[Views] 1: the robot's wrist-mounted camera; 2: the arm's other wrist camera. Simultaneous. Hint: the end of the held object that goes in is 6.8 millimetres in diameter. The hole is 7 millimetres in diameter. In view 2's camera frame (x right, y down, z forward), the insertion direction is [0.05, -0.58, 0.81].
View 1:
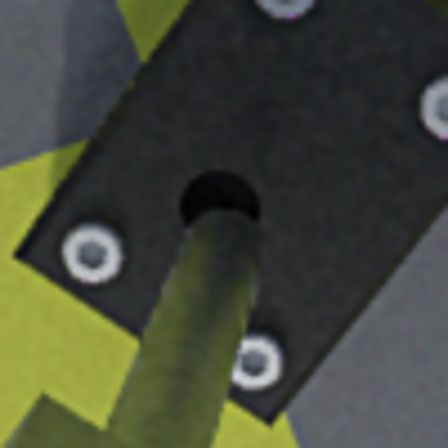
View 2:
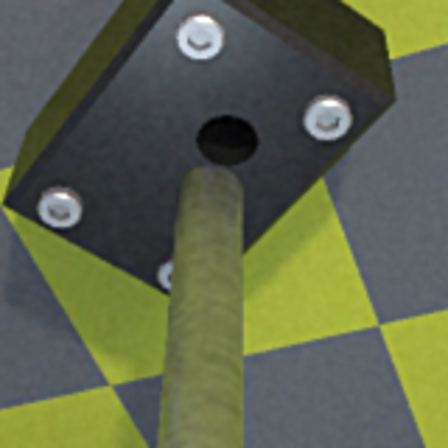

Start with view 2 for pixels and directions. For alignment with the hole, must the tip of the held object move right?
yes

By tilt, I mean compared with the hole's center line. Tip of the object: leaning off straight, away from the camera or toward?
Away

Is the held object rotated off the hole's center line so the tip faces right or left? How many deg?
2° left

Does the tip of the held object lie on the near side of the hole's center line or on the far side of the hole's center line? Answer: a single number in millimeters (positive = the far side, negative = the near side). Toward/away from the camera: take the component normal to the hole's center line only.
0

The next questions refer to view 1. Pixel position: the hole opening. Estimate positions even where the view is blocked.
x=219, y=208

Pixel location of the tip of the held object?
x=225, y=249

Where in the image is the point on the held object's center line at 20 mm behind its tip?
x=188, y=354

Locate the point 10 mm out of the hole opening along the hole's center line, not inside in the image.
x=206, y=248

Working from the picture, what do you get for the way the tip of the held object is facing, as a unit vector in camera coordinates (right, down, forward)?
[0.04, -0.37, 0.93]

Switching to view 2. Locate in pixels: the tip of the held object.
x=210, y=192

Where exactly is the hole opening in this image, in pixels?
x=227, y=141

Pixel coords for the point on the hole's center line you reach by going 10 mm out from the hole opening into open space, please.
x=224, y=195

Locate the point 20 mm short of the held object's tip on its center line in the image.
x=205, y=324

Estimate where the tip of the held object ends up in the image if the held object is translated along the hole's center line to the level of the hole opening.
x=214, y=140

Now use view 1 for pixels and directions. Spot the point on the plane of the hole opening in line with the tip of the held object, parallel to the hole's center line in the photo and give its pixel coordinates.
x=237, y=210
